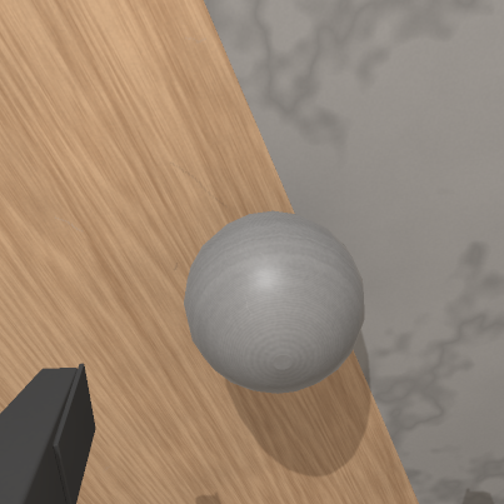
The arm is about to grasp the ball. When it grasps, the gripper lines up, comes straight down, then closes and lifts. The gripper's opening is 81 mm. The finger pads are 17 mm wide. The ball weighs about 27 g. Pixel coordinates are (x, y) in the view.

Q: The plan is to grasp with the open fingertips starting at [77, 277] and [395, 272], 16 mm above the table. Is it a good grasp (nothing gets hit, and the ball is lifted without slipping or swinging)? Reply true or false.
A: true
